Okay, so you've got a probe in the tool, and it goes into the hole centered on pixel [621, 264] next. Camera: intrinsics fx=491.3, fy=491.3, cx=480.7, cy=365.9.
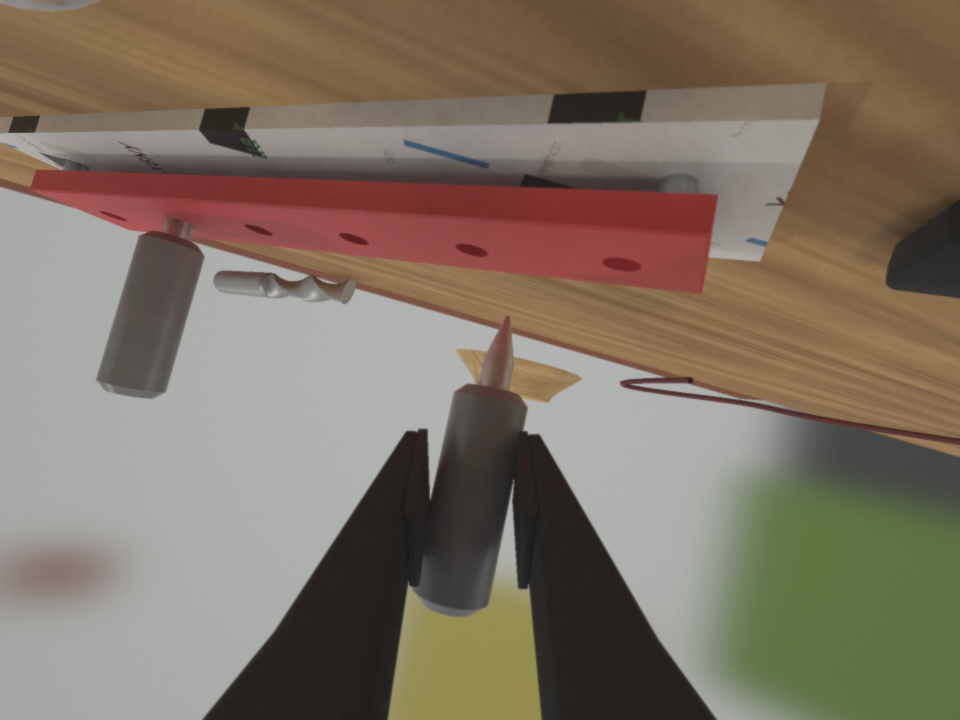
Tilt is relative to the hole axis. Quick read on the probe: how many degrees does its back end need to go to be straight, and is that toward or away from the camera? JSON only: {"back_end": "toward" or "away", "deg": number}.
{"back_end": "away", "deg": 2}
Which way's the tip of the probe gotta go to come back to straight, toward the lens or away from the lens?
Toward
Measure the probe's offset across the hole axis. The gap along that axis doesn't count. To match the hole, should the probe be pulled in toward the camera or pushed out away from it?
Pulled in
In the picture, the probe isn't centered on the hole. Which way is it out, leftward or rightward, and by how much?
Leftward, 17 mm
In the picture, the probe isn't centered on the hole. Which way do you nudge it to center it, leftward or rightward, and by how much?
Rightward, 17 mm
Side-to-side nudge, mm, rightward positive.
17 mm
